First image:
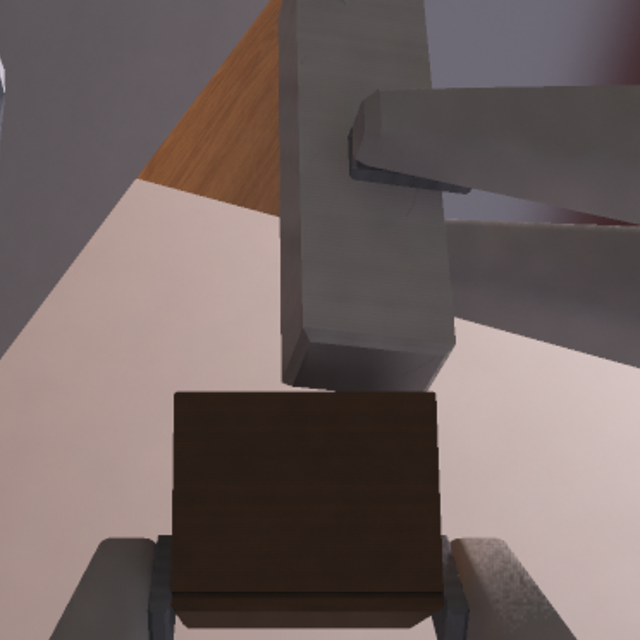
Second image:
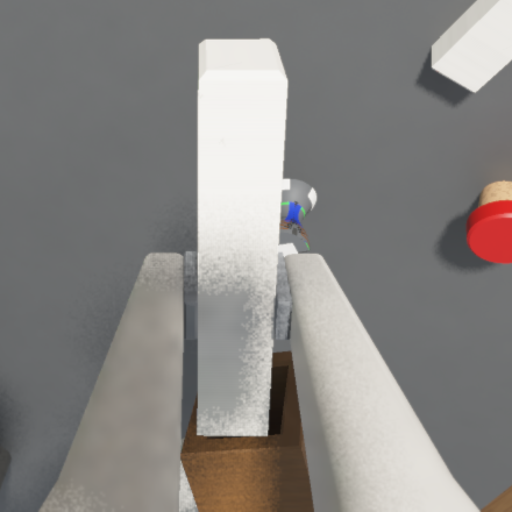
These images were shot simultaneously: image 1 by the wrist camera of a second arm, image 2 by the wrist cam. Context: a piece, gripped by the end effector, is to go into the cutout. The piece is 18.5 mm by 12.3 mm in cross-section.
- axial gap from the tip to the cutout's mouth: 5.3 mm
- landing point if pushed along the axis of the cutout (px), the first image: [367, 414]
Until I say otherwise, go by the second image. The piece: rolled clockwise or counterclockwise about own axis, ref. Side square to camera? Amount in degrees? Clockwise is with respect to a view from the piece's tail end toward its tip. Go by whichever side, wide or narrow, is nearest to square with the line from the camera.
3° counterclockwise
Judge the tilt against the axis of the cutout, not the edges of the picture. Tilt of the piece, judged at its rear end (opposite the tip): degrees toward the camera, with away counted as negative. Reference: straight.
5°
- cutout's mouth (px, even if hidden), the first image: [300, 416]
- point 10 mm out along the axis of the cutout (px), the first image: [299, 338]
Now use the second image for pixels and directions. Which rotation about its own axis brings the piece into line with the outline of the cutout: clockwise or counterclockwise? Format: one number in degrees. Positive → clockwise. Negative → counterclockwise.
10
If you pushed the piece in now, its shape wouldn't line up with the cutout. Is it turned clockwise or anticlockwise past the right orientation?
It's turned anticlockwise past it.
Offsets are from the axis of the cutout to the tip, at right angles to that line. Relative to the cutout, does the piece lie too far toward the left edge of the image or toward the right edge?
It lies too far toward the left edge.
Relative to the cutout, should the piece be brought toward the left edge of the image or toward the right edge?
It should be brought toward the right edge.
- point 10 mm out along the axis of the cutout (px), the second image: [236, 357]
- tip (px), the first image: [366, 371]
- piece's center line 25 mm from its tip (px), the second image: [233, 291]
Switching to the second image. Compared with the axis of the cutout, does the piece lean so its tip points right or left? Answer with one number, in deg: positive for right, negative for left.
-14
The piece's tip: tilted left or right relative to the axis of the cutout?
left
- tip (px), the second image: [230, 404]
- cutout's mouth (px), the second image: [248, 398]
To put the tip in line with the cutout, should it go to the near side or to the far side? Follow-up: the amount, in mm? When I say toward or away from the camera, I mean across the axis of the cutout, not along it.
7.2 mm to the far side
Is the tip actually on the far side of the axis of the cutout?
no
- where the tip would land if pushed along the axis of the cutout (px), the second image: [237, 426]
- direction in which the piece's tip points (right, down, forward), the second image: [0.01, 0.90, 0.45]
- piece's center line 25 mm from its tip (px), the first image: [358, 210]
